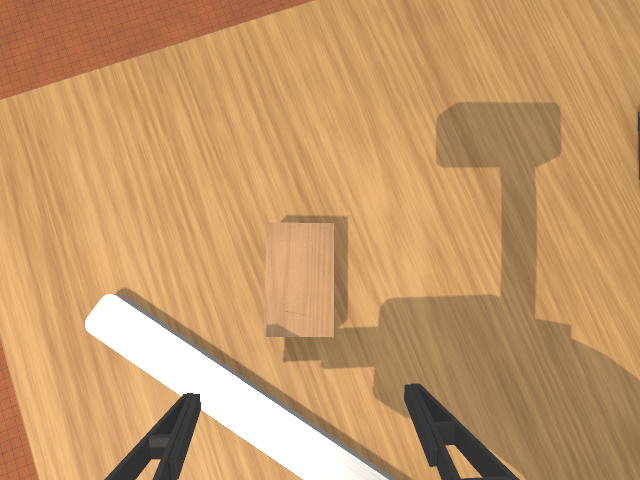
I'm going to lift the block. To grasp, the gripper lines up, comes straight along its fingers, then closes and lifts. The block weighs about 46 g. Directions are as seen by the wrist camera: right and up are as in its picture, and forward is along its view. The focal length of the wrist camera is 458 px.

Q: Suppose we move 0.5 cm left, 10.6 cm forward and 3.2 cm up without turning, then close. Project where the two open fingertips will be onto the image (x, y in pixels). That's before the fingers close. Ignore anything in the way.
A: [240, 281] and [363, 277]

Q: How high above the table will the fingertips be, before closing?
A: 1.2 cm

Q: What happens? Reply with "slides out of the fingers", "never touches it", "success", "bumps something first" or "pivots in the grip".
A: success
